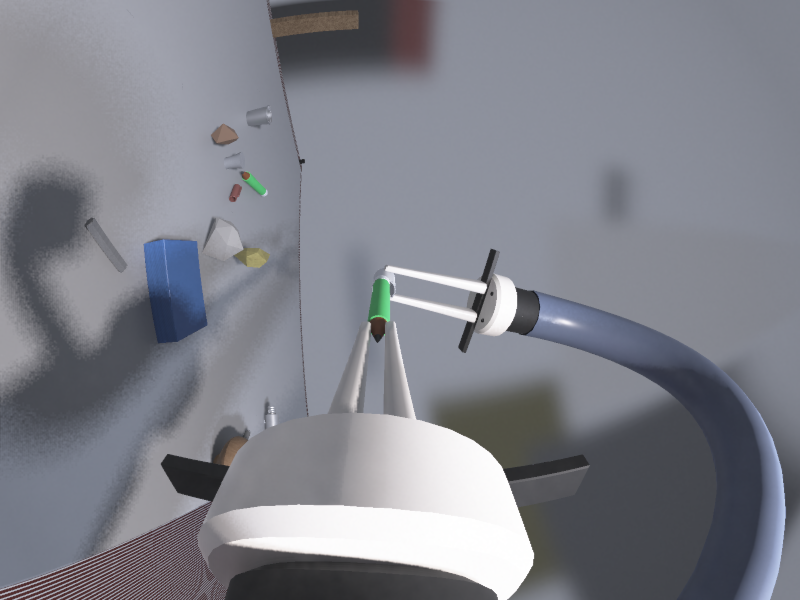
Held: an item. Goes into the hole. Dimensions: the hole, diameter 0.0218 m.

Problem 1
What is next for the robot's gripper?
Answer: Move the item 12 mm further from the camera. Then slide it straight in.

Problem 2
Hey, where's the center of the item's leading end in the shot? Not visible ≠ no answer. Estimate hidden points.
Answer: [381, 282]

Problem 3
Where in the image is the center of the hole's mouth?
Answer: [383, 290]

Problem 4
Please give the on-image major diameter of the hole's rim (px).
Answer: 22

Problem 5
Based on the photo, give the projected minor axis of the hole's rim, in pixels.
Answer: 21

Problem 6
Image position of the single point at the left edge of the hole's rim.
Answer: [372, 289]

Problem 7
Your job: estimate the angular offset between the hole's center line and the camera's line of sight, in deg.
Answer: 17

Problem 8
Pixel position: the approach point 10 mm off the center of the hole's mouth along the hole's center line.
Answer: [383, 293]

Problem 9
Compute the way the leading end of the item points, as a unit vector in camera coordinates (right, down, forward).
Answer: [-0.02, -0.33, 0.94]

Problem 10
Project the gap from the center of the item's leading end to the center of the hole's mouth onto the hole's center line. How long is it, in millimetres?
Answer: Unclear at this size: probably 2 to 35 mm. A closer look would help.

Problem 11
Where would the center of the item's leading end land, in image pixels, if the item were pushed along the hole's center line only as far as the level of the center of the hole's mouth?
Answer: [382, 278]

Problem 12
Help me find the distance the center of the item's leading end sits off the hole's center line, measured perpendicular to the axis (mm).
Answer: 12
